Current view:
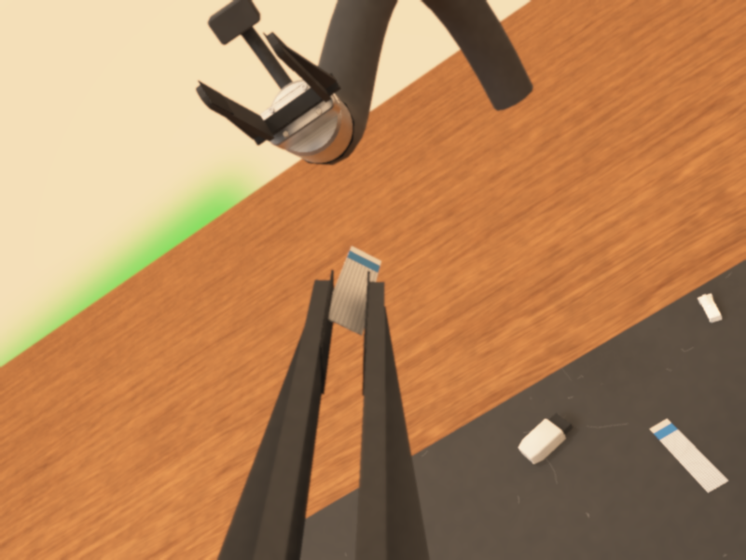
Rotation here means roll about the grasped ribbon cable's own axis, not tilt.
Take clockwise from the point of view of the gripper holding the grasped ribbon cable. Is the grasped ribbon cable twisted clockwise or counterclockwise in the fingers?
clockwise
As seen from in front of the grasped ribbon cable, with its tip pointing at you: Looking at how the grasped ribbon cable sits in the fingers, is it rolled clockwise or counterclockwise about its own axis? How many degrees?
24.9 degrees counterclockwise
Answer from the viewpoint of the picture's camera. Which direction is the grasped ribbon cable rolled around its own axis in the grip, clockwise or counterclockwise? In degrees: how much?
24.9 degrees clockwise
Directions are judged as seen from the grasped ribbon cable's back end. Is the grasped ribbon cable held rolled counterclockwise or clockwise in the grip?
clockwise
